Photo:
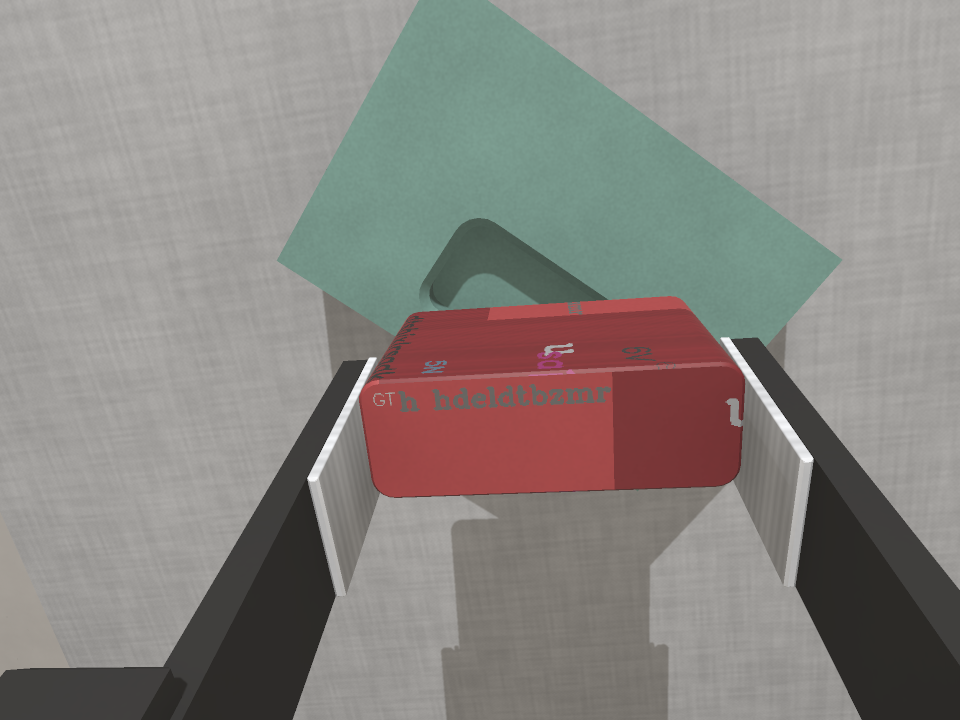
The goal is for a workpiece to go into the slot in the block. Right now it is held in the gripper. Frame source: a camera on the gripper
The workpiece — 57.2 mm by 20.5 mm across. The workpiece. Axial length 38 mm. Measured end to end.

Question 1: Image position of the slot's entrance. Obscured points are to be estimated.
[556, 334]

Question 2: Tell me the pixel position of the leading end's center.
[544, 351]

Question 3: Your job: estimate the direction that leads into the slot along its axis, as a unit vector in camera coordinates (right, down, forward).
[0.08, -0.34, 0.94]

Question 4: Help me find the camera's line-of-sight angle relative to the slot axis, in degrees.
18

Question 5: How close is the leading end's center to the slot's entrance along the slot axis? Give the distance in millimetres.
13 mm

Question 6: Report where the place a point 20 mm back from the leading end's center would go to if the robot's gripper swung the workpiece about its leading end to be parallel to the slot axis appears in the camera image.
[546, 388]

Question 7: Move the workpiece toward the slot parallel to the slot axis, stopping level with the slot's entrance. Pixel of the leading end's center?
[543, 333]

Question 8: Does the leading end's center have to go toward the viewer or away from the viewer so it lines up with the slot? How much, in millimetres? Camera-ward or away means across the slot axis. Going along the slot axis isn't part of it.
1 mm away

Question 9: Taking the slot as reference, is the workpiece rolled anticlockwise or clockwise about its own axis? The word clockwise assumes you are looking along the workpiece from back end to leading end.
Anticlockwise

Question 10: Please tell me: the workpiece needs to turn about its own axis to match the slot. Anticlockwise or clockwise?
Clockwise

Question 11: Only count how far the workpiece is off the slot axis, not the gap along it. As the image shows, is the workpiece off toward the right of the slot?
No

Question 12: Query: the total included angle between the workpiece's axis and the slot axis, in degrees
0
